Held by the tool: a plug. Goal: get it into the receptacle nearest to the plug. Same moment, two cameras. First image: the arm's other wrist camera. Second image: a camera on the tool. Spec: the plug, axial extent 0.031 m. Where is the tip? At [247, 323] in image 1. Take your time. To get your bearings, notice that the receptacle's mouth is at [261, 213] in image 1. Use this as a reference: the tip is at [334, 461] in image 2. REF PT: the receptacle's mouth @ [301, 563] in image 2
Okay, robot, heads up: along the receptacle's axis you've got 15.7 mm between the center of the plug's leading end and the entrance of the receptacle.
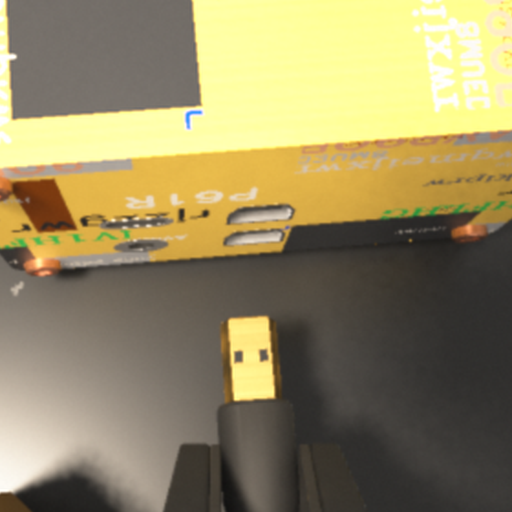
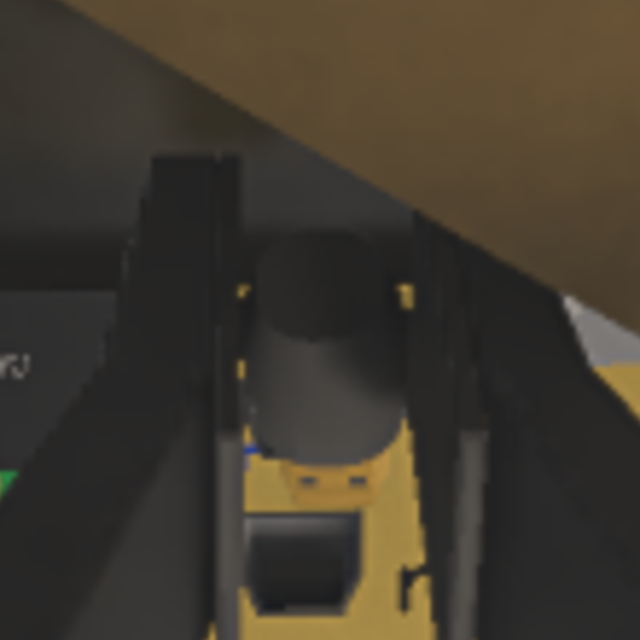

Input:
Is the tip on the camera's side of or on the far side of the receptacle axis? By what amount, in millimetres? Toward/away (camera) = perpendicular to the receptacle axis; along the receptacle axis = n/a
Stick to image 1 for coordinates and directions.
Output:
Far side, 1.1 mm
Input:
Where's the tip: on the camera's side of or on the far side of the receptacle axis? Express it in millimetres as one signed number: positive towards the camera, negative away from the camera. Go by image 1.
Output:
-1.1
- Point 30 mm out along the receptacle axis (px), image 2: [273, 388]
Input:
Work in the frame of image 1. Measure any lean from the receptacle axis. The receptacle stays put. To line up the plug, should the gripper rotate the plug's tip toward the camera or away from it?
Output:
Rotate the tip 6.2° toward the camera.
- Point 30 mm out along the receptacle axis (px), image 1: [281, 419]
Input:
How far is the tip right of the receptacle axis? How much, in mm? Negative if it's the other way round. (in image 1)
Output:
-3.5
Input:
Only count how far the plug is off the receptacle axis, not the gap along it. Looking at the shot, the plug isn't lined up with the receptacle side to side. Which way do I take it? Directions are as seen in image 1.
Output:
Right
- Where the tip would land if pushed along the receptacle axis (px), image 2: [344, 546]
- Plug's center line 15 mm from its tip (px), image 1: [255, 426]
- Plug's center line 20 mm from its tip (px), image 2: [325, 356]
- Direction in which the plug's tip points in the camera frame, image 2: [0.07, 0.61, 0.79]
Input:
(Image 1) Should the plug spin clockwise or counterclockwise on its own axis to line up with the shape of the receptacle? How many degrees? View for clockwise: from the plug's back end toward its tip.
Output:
Clockwise, 1.9°
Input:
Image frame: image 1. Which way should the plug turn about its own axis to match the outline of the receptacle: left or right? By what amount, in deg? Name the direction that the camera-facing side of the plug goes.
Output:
Right, 1.9°
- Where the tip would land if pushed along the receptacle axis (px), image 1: [237, 218]
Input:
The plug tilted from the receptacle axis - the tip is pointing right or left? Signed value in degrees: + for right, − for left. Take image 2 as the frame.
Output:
-0.6
